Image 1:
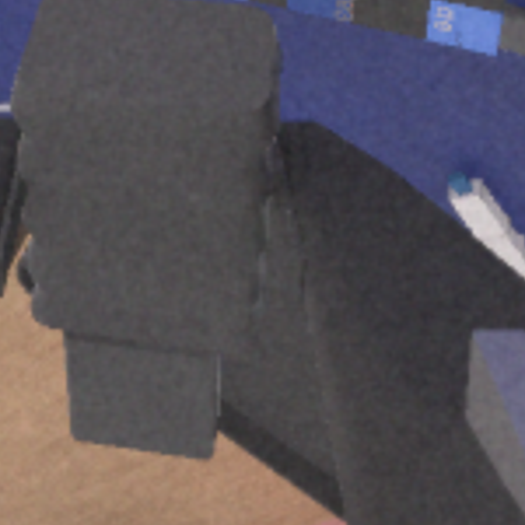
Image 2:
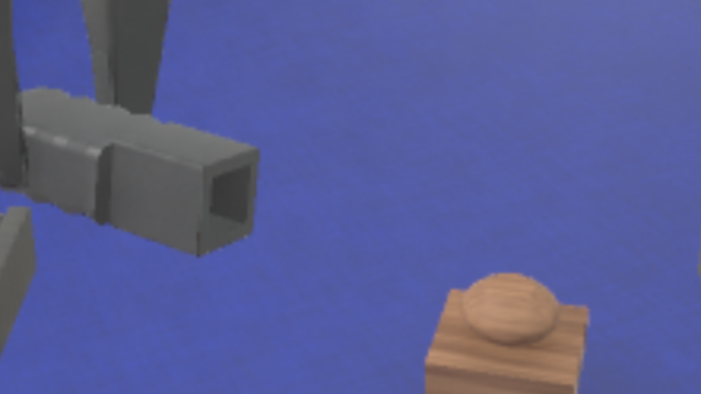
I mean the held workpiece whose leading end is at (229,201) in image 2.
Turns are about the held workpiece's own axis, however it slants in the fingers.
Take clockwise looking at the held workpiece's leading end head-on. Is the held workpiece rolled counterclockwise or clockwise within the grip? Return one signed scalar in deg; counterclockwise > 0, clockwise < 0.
+7
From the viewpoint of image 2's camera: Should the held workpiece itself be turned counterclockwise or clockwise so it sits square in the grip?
Clockwise
